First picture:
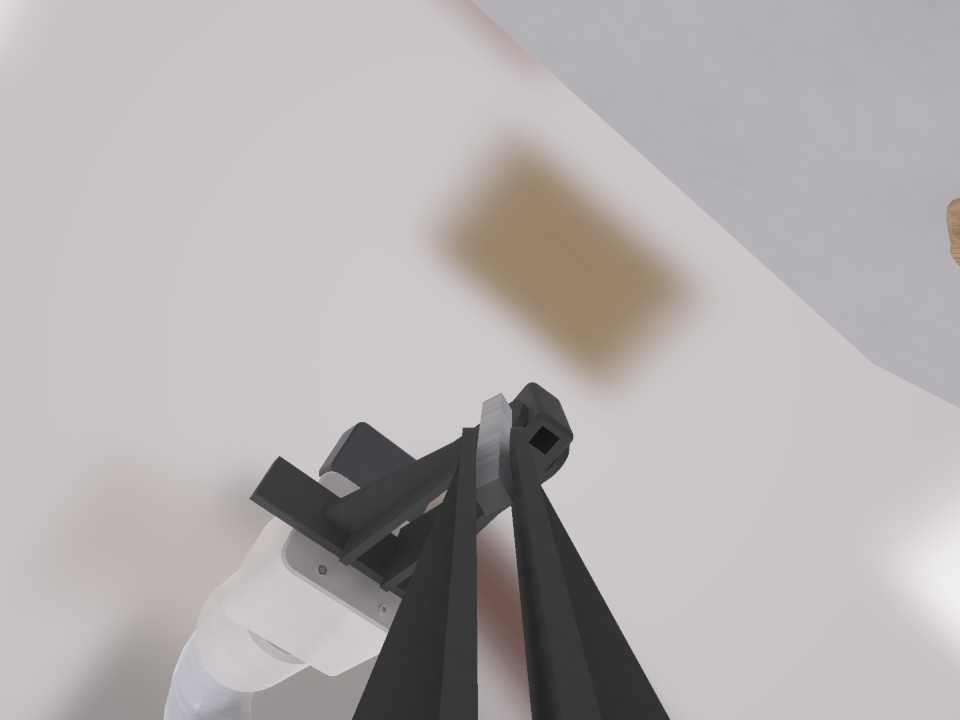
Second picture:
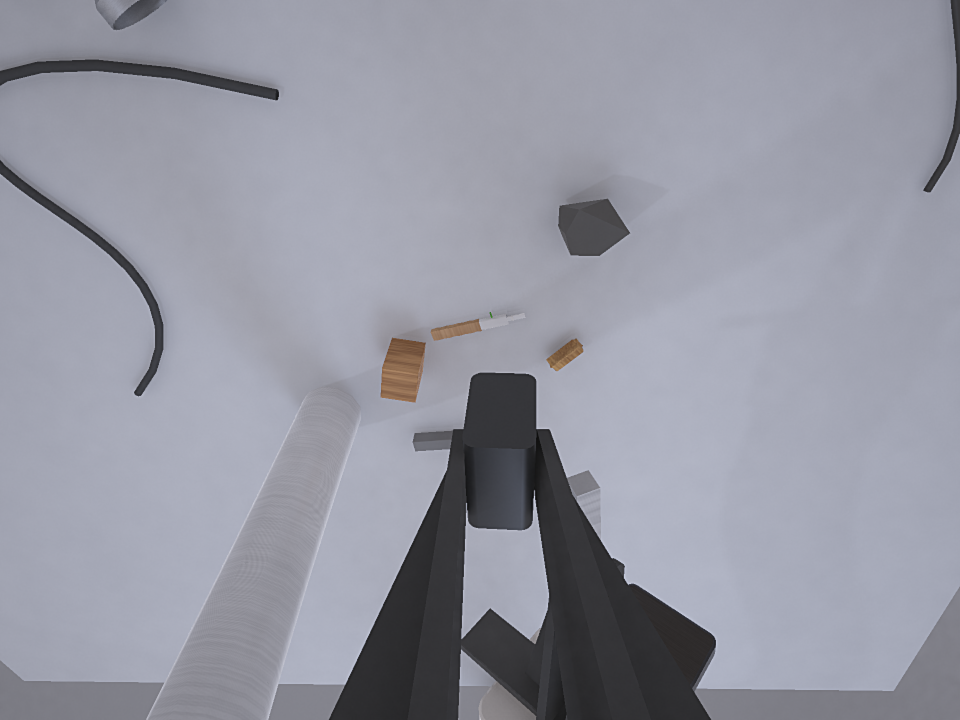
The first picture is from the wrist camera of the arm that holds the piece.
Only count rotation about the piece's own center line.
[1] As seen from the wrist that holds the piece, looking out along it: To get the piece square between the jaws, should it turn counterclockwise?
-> no

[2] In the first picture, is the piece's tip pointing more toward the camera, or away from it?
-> away

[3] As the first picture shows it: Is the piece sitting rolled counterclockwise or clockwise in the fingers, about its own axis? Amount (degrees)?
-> 29° counterclockwise

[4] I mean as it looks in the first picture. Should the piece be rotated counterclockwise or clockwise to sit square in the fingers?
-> clockwise
